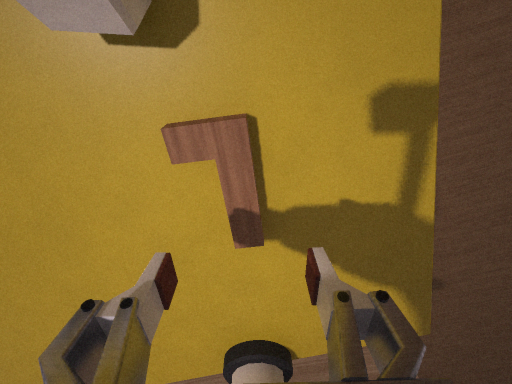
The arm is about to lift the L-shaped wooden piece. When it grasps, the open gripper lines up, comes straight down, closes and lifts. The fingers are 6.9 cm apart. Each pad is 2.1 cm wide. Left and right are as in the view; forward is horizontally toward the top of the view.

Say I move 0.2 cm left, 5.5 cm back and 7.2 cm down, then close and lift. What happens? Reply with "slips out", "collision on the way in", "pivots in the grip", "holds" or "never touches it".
holds
